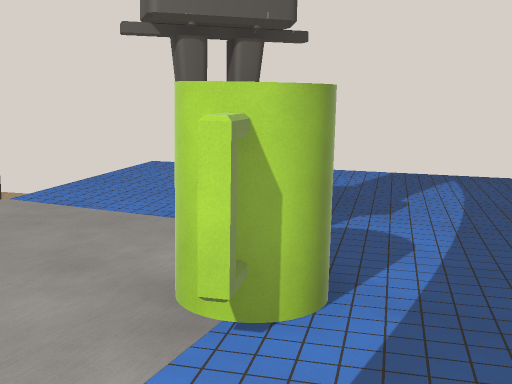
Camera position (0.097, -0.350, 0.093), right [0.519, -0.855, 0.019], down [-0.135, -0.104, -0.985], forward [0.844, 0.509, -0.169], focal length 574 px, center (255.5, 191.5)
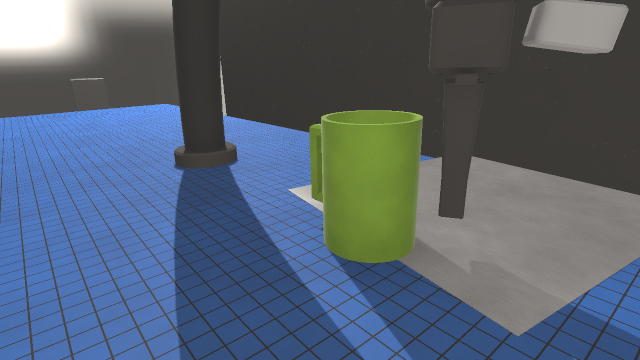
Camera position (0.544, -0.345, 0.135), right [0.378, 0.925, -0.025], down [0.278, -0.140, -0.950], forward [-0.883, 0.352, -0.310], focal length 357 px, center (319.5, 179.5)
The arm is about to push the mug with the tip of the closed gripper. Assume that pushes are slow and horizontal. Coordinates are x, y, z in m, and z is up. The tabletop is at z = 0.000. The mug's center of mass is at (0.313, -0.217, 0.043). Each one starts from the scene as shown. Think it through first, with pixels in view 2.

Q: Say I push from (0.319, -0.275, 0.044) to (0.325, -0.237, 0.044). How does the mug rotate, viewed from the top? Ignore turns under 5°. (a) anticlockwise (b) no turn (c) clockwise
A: Center of mass: (363, 186)
Path: (294, 199) to (346, 194)
Looking along the push, its line passes 0.015 m right of the center of mass.
Pushing on the right turns it counterclockwise.
Answer: a

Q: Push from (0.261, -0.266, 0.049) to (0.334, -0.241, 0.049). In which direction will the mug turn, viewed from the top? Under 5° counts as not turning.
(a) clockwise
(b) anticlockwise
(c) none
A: Center of mass: (363, 186)
Path: (282, 170) to (347, 192)
Looking along the push, its line passes 0.030 m right of the center of mass.
Pushing on the right turns it counterclockwise.
Answer: b
